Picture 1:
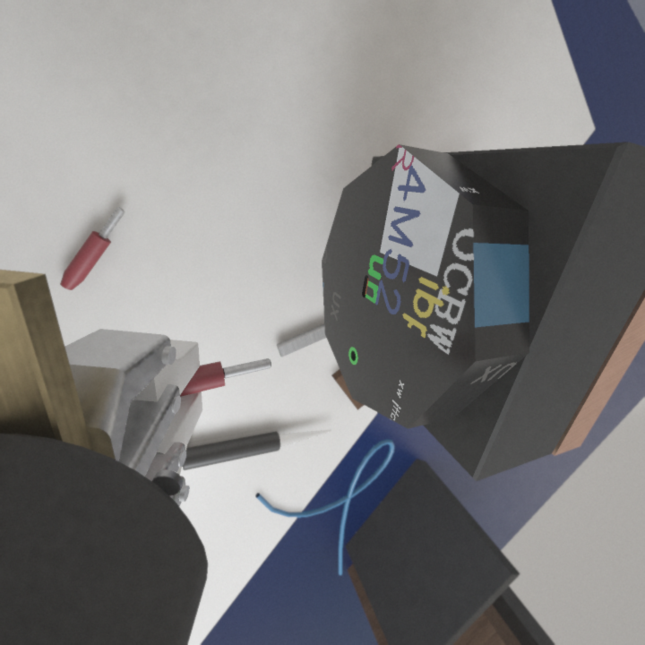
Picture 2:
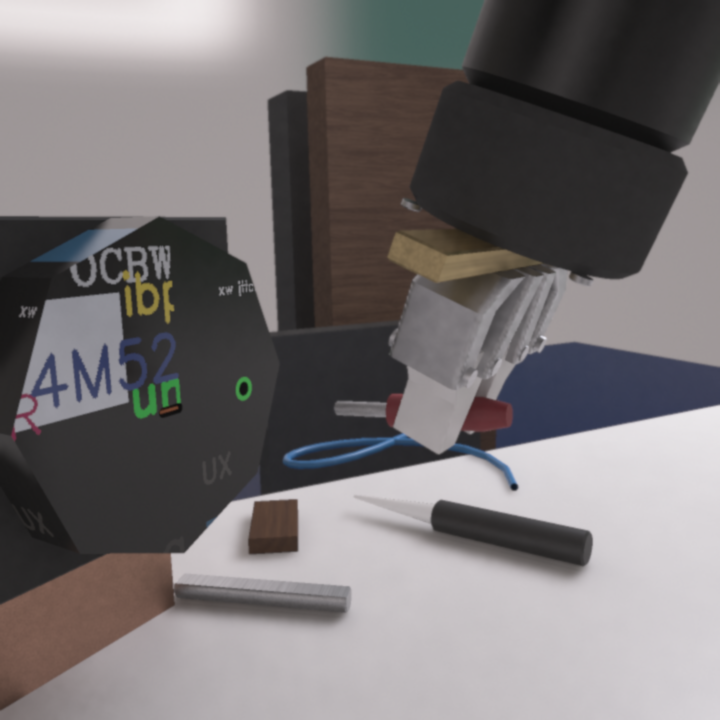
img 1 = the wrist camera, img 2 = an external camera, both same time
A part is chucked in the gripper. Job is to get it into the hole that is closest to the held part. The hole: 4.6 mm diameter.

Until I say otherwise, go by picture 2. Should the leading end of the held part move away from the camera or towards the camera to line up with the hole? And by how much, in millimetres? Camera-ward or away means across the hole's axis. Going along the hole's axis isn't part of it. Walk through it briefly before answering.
Picture 2: leading end at (336, 408), hole at (243, 388)
Picture 1: leading end at (270, 362), hole at (353, 355)
Let g be the gap along the axis, d the offset away from picture 2's camera, and s the offset downward in picture 2
s ≈ 2.2 mm
In picture 2 it looks 27.1 mm out along the axis: 0.76 g + 0.65 d = 27.1
In picture 1 it looks -1.3 mm across the axis (down is positive): 0.64 d - 0.77 s = -1.3
Solving: g = 35.1 mm, d = 0.6 mm
Answer: Towards, 0.6 mm

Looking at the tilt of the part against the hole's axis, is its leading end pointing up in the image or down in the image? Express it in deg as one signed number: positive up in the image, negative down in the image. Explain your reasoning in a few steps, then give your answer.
Leading end at (336, 408)
50 mm back along its center line: (505, 415)
If it were straight, that would be at (500, 429)
The difference has a component of 15.2 px up in the image
At about 3.92 px/mm, that's 15.2 / 3.92 = 3.9 mm
Its back end leans asin(3.9 / 50) = 4° that way, so its leading end points down in the image
Answer: -4

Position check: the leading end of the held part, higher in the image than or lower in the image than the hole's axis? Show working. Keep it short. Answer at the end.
Leading end at (336, 408), hole at (243, 388)
Gap along the axis ≈ 35.1 mm
Pushed straight in, it lands at (244, 395)
Its miss has a component of 7.0 px down in the image
Scale that way ≈ 3.17 px/mm
Offset = 7.0 / 3.17 = 2.2 mm
Answer: Lower

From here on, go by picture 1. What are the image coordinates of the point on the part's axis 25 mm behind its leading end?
(202, 378)

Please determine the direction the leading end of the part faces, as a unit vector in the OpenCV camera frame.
[0.90, -0.16, 0.40]

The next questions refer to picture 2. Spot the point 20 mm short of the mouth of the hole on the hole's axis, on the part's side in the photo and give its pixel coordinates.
(294, 395)

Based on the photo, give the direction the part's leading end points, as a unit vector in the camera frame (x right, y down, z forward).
[-0.88, -0.01, 0.47]

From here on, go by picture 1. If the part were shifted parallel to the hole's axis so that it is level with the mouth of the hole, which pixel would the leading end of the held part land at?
(350, 353)
